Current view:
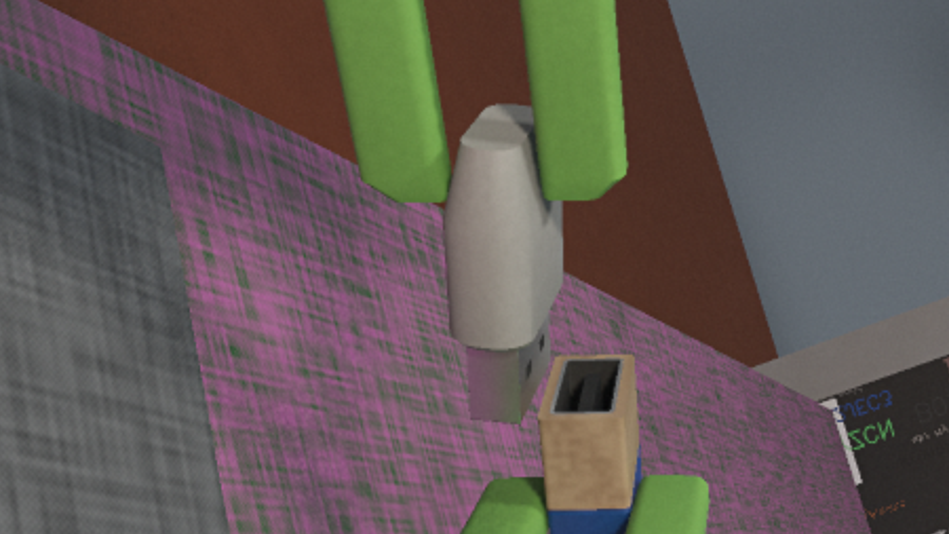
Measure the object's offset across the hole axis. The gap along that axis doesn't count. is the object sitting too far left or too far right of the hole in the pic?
too far left

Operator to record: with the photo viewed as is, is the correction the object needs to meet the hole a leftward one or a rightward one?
Rightward

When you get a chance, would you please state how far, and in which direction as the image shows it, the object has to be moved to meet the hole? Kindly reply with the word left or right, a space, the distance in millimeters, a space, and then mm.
right 7.1 mm

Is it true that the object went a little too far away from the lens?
No

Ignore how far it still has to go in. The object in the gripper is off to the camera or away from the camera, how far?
To the camera, 2.4 mm.

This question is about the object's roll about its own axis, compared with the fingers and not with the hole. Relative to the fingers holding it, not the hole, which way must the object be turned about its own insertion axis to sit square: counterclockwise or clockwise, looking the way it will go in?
Counterclockwise

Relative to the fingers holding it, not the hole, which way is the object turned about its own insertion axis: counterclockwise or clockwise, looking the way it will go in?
Clockwise

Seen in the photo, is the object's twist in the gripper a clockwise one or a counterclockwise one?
It's a clockwise twist.

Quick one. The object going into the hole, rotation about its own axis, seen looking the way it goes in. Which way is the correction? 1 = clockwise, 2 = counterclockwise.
2

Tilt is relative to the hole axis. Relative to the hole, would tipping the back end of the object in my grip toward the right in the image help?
No

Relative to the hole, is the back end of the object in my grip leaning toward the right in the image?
Yes

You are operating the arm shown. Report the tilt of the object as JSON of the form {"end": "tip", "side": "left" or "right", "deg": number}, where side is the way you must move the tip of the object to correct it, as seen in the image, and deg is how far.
{"end": "tip", "side": "right", "deg": 4}

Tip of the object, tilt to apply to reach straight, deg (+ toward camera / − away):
7°

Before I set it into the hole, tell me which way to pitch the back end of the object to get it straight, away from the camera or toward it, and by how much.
Away from the camera by 7°

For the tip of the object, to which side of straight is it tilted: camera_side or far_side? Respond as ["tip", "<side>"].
["tip", "far_side"]
